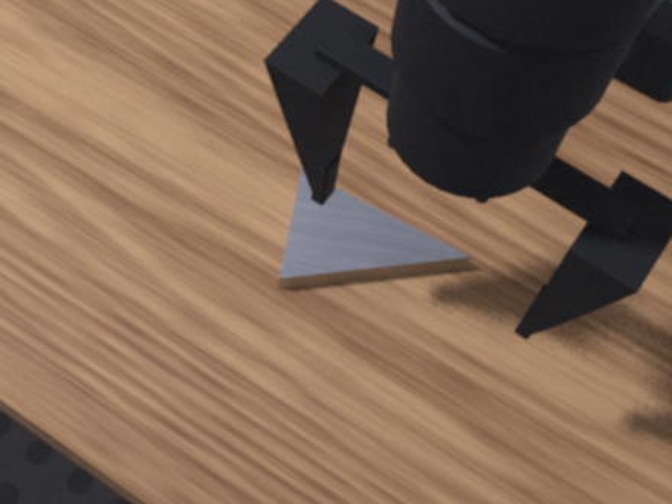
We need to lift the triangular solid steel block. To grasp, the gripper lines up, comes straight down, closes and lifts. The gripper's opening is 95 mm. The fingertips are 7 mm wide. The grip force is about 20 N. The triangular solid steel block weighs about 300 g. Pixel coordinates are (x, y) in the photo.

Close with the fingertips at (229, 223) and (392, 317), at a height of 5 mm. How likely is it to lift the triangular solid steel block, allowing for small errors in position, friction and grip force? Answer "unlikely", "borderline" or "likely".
borderline
